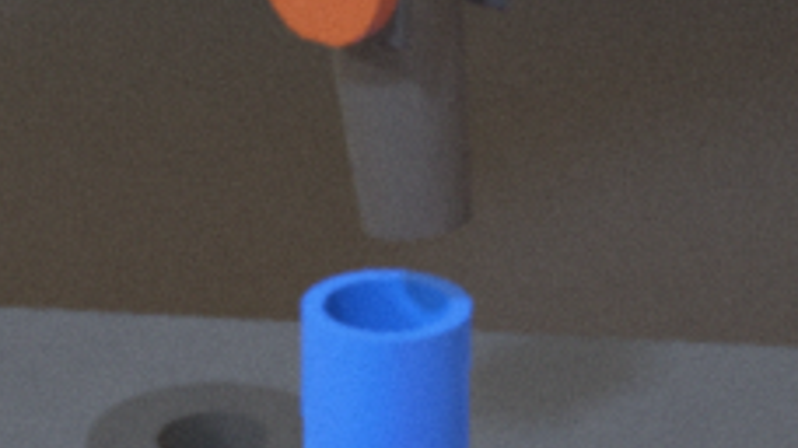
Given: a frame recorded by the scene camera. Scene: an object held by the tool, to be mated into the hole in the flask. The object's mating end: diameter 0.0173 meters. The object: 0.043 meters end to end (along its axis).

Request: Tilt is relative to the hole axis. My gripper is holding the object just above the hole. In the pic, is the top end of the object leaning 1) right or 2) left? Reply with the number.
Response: 2
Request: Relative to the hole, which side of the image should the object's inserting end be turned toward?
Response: Left
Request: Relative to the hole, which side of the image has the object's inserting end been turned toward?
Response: Right
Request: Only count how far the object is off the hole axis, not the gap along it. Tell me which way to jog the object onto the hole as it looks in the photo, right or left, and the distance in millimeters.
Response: Left, 4.2 millimeters
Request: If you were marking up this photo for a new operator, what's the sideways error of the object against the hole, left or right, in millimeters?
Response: Right, 4.2 mm
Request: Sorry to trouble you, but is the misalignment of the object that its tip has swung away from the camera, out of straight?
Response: No
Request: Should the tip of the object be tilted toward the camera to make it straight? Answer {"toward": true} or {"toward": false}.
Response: {"toward": false}
